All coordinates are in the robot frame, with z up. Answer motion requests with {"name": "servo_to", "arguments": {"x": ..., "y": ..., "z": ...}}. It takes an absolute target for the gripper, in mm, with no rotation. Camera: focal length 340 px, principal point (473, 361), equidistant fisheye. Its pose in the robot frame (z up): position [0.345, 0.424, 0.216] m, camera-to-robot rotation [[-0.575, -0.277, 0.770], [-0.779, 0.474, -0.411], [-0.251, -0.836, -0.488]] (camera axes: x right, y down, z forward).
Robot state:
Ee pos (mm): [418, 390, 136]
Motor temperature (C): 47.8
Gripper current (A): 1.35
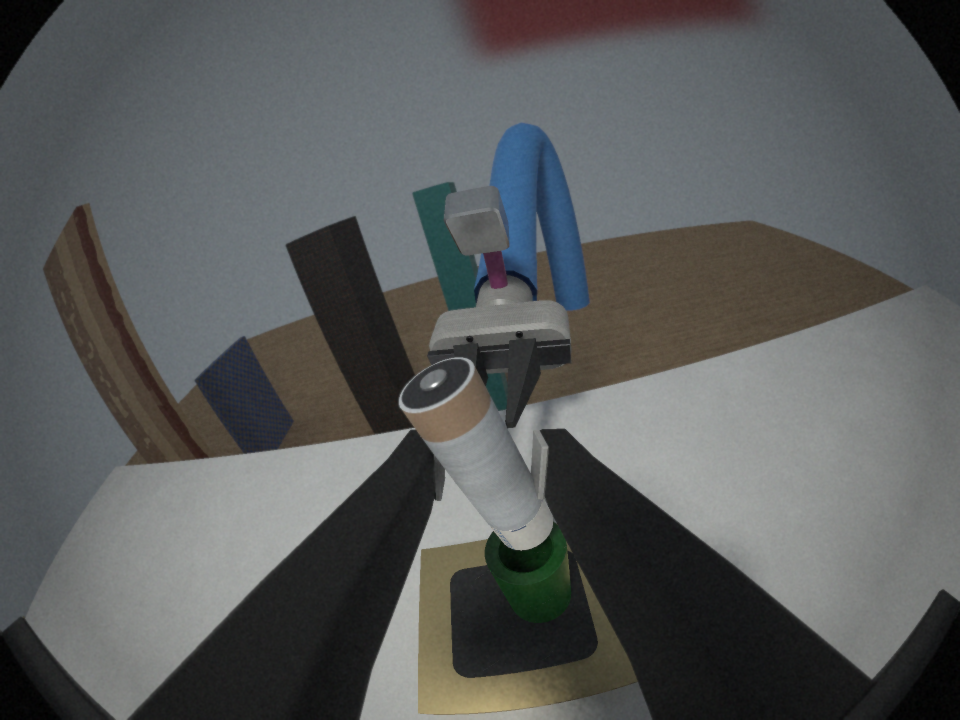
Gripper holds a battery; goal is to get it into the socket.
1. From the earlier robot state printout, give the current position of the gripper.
[418, 390, 136]
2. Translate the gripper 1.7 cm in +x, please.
{"name": "servo_to", "arguments": {"x": 435, "y": 390, "z": 136}}
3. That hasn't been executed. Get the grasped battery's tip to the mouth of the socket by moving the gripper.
{"name": "servo_to", "arguments": {"x": 417, "y": 393, "z": 123}}
